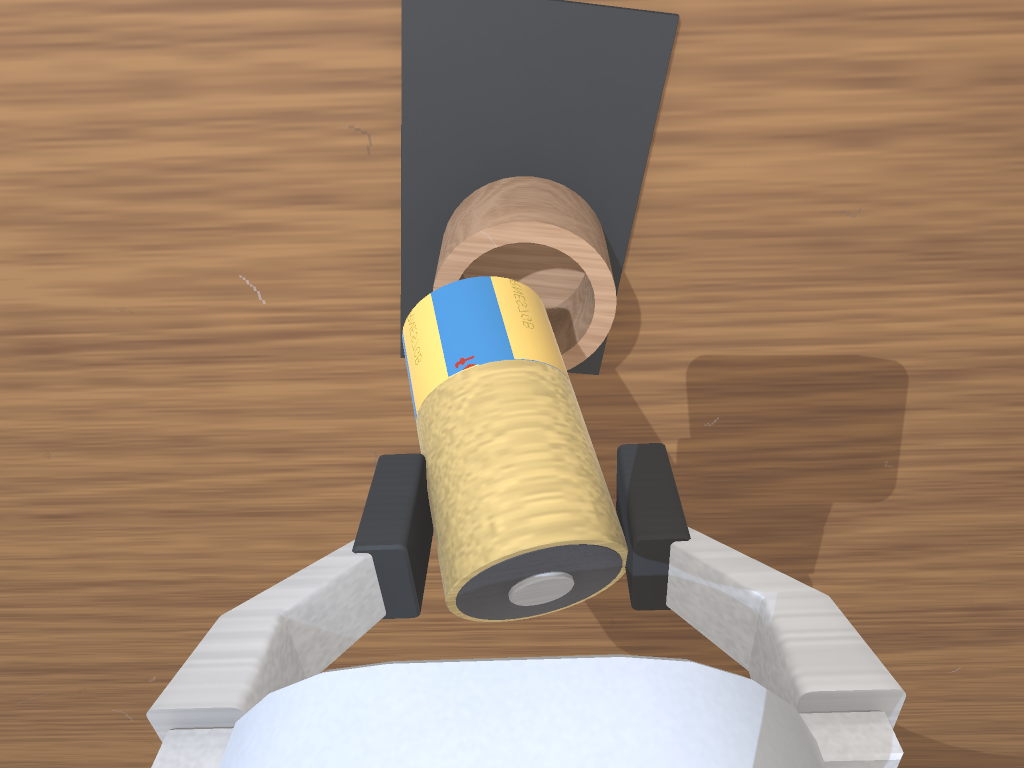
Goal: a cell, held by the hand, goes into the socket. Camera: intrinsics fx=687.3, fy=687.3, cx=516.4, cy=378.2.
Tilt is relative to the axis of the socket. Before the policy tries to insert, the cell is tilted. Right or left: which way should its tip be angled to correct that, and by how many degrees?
Right, 14 degrees

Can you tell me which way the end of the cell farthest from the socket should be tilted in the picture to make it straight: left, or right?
Left

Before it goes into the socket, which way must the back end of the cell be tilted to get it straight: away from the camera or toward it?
The back end must be tilted 14° toward the camera.

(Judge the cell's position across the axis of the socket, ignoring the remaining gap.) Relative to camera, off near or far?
Far

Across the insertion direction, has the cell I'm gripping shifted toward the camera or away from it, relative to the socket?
It has shifted away from the camera.

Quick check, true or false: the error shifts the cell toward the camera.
False

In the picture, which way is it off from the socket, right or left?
left

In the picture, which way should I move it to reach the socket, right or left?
right

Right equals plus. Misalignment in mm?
-11 mm
